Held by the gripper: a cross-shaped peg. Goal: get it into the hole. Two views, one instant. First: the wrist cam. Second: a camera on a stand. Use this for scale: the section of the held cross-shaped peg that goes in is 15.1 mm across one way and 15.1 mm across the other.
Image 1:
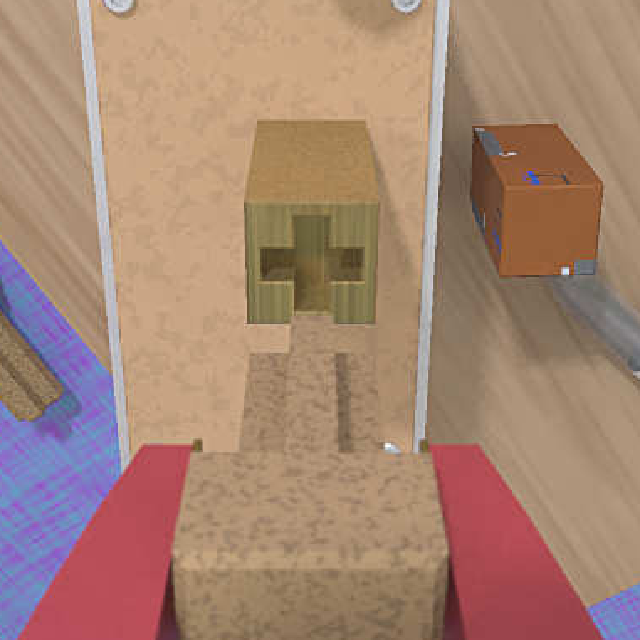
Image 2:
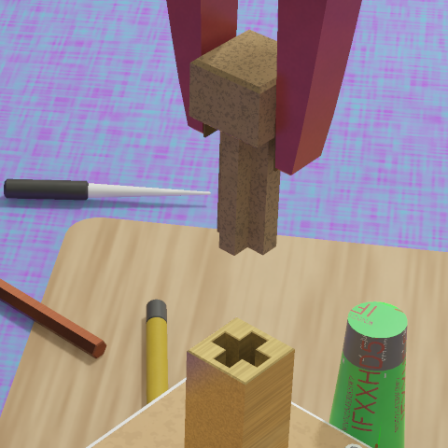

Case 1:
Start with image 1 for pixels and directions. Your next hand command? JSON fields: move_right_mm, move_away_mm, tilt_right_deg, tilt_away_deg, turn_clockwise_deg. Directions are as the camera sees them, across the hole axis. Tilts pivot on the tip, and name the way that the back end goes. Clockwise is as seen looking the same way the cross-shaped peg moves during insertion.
{"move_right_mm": -0.1, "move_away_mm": 0.1, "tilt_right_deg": 0, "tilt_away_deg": 0, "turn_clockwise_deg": 0}

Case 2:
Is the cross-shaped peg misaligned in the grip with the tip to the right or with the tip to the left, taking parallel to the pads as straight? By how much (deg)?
0.3° right

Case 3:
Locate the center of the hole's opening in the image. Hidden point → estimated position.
(311, 265)

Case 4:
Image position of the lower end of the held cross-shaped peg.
(312, 368)

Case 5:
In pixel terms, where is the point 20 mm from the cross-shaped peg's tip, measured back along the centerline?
(311, 453)

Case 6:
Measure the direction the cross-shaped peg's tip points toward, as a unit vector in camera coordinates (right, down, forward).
[0.00, -0.46, 0.89]

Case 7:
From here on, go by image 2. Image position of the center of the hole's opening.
(240, 349)

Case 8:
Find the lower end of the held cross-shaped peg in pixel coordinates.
(246, 241)

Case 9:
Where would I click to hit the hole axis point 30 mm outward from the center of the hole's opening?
(245, 256)

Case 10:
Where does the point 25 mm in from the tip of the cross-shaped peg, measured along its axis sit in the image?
(249, 157)

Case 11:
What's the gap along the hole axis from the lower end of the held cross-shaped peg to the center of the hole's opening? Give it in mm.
34.8 mm

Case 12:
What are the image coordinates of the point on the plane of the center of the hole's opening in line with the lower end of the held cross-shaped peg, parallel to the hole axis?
(241, 348)

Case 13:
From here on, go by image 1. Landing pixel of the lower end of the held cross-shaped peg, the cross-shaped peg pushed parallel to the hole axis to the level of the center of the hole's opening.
(311, 264)
